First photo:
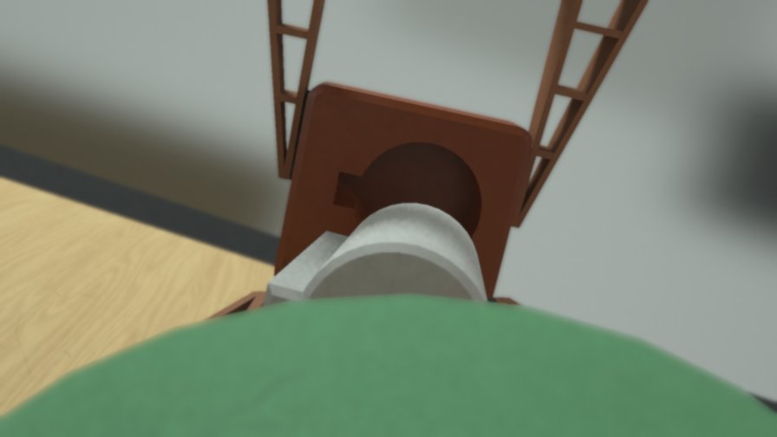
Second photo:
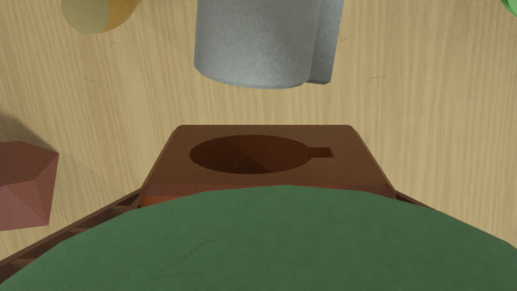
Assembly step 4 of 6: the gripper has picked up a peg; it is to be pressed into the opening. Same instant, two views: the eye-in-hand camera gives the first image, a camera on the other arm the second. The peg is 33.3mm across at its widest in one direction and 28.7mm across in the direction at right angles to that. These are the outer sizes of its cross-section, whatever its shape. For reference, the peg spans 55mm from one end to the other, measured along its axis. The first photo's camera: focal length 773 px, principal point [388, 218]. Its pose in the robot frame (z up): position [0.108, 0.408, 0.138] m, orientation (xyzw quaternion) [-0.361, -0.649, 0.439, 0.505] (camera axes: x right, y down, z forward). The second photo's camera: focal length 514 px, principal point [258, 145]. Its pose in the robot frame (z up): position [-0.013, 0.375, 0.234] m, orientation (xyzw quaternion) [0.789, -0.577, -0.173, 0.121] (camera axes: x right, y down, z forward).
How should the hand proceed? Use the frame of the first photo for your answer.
Tilt the peg's tail end 5 degrees right and 5 degrees toward the bottom of the picture, pivoting on its leading end. Roll it 2 degrees counterclockwise, as seen from its tail end. Move the peg 2.4 mm right and 10.5 mm toward the top of the picture. Then push it straight in.

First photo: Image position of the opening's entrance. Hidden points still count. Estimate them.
[418, 205]

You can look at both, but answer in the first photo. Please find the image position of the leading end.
[410, 270]

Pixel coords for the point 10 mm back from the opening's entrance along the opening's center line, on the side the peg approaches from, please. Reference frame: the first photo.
[420, 214]

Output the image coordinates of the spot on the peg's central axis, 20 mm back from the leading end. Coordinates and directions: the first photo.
[405, 291]

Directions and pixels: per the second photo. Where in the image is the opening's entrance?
[251, 152]

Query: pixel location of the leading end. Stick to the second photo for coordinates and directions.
[251, 73]

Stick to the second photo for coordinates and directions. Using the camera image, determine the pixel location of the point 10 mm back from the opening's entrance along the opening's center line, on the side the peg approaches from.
[250, 110]

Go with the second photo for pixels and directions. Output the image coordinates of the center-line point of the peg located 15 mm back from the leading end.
[258, 11]

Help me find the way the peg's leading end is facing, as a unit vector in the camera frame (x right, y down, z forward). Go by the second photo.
[-0.11, 0.92, 0.37]

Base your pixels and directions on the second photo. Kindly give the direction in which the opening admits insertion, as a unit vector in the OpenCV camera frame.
[0.00, 0.95, 0.31]

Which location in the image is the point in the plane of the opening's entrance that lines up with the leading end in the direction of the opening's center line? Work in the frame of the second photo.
[252, 138]

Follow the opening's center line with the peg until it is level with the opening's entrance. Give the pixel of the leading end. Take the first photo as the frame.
[407, 250]

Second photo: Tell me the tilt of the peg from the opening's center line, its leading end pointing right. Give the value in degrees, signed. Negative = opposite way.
-6

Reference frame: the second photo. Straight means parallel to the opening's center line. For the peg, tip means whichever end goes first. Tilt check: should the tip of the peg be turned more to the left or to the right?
right
